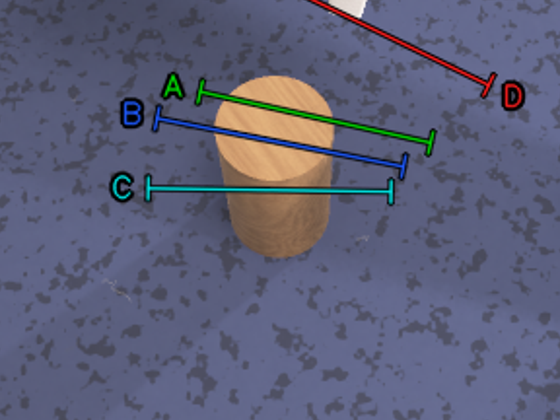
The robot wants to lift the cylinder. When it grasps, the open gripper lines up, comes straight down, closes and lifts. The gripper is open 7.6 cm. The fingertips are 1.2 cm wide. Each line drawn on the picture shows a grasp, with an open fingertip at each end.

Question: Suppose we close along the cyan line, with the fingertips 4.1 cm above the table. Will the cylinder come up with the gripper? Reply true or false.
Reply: true
